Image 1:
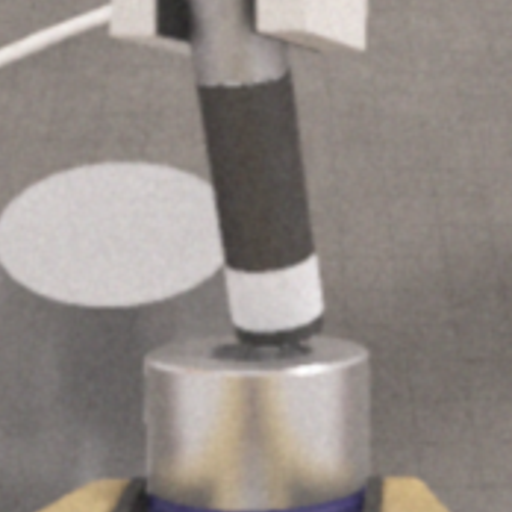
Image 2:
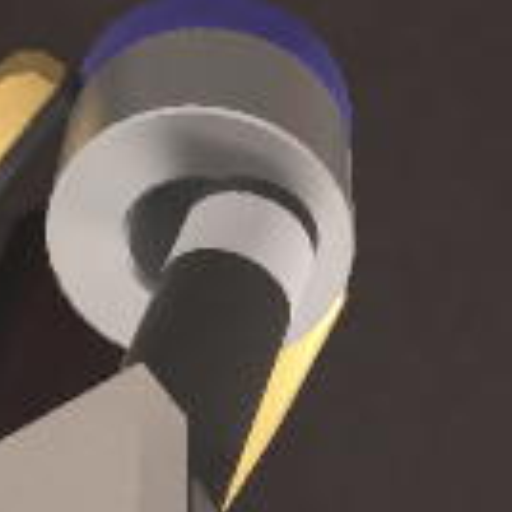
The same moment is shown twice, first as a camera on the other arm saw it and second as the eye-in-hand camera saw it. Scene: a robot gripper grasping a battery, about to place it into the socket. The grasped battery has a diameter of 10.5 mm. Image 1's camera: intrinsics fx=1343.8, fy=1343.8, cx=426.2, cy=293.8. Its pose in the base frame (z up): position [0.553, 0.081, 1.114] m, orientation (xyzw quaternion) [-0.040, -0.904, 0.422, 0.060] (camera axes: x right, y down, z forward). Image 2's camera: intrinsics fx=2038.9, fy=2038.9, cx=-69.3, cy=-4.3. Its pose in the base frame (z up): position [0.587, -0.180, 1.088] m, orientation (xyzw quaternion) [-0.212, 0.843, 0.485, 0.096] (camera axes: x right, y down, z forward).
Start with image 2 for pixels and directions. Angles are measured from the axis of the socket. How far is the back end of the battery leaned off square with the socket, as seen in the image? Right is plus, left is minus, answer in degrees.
-12°
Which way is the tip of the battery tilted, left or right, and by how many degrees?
Right, 12 degrees
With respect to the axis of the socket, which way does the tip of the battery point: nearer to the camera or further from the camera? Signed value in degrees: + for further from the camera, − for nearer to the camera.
-10
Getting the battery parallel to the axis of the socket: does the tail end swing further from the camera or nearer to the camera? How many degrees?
Nearer, 10 degrees
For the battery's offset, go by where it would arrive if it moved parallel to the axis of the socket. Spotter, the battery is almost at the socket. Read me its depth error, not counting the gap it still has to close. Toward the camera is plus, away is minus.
+3.1 mm
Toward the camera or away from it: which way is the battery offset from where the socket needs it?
Toward
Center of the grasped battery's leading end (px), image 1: (280, 331)
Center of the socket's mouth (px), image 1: (257, 351)
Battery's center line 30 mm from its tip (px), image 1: (244, 81)
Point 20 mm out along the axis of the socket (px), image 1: (254, 175)
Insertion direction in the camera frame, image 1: [0.00, 0.99, 0.13]
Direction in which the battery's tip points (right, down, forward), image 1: [0.09, 0.92, 0.38]
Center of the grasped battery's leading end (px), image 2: (255, 224)
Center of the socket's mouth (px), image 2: (197, 243)
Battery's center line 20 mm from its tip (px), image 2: (186, 394)
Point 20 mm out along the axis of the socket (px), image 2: (183, 386)
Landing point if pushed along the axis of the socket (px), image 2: (256, 215)
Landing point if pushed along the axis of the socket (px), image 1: (280, 343)
